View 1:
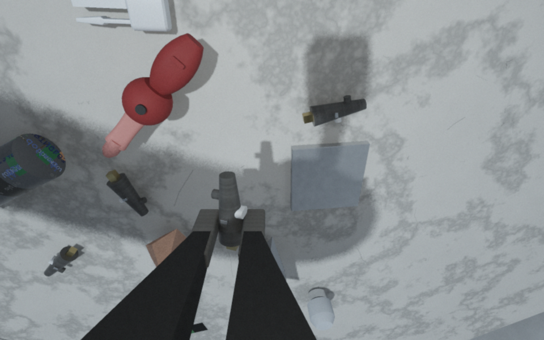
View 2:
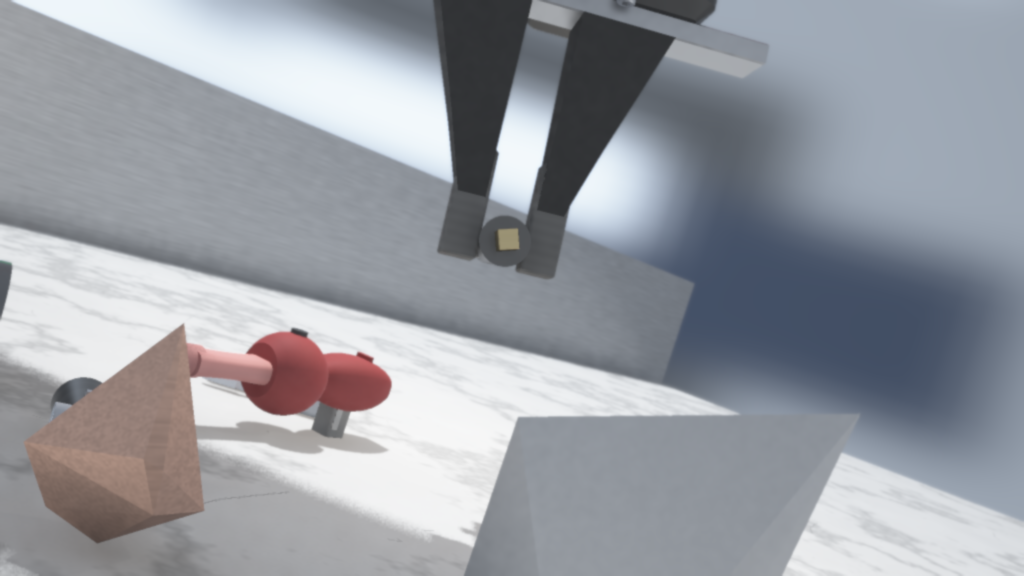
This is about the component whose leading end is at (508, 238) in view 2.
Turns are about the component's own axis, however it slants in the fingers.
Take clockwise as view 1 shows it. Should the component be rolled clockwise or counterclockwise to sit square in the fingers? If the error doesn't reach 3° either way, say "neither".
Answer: counterclockwise

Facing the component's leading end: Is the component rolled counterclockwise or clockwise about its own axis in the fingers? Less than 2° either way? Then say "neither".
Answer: counterclockwise

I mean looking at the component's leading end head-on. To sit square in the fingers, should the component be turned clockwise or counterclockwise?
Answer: clockwise

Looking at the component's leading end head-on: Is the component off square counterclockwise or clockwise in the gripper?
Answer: counterclockwise

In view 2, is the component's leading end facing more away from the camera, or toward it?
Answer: toward
